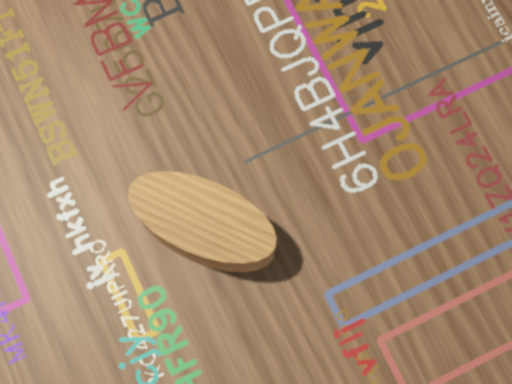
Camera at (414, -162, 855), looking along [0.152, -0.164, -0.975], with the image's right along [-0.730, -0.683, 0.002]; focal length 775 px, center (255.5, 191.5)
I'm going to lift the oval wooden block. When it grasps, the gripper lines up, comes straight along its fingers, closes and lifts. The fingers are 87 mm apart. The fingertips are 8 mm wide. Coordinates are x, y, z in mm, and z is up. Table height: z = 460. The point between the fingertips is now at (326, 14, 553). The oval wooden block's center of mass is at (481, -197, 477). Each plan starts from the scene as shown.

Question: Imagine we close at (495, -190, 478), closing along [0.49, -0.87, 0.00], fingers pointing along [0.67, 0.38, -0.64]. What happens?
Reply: It's held firmly, and lifts cleanly.

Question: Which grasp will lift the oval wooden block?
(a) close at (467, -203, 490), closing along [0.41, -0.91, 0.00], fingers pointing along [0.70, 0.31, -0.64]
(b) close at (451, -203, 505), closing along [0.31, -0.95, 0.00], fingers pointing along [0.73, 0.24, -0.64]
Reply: (a)

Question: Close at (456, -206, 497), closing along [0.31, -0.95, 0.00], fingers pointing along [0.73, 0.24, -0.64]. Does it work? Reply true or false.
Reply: false

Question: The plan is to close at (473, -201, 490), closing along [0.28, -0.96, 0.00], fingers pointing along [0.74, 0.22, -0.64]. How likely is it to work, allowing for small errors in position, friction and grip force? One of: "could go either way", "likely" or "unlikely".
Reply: likely
